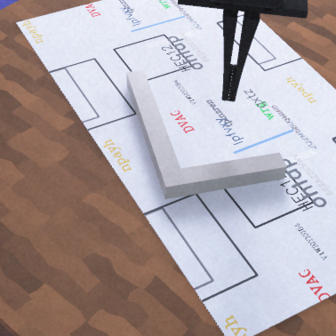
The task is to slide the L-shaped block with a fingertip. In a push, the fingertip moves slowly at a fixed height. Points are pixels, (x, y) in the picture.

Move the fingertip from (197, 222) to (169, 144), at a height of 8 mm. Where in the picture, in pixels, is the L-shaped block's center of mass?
(182, 145)

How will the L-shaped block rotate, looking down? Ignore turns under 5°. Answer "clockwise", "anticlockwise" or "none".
clockwise
